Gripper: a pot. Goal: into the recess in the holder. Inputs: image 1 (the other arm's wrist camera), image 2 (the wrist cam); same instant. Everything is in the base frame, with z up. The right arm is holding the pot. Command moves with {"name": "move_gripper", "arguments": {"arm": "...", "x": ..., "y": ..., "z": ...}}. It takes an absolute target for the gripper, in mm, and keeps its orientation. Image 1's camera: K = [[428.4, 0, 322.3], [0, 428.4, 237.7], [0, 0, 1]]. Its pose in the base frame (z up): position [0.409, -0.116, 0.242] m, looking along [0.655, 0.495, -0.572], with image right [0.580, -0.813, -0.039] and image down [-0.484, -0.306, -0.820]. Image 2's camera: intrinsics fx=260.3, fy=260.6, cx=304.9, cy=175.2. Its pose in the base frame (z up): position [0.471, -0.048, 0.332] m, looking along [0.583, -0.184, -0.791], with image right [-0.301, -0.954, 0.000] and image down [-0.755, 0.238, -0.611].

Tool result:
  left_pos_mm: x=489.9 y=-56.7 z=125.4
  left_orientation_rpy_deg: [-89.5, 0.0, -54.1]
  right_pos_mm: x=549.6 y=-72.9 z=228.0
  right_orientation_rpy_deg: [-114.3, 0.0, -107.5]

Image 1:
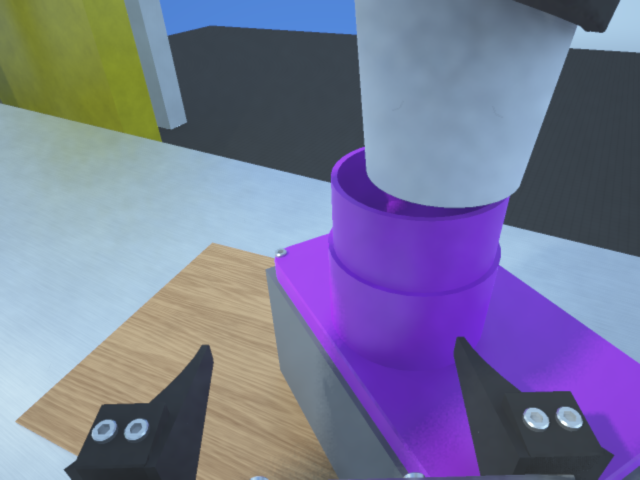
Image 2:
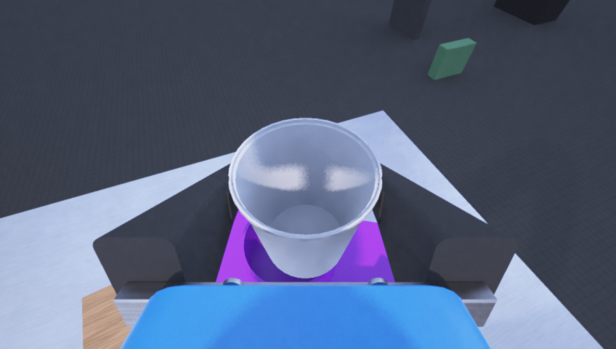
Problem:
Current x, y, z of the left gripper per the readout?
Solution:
x=489.9 y=-56.7 z=125.4

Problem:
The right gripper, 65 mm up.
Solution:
{"name": "move_gripper", "arguments": {"arm": "right", "x": 549.6, "y": -72.9, "z": 293.0}}

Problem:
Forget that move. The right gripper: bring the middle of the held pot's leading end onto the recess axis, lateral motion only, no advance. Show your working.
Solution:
Now at x=549.6 y=-72.9 z=228.0
Move by x=4.6 y=9.9 z=0.0
x: 549.6 + 4.6 = 554.2
y: -72.9 + 9.9 = -63.0
z: 228.0 + 0.0 = 228.0
So: {"name": "move_gripper", "arguments": {"arm": "right", "x": 554.2, "y": -63.0, "z": 228.0}}
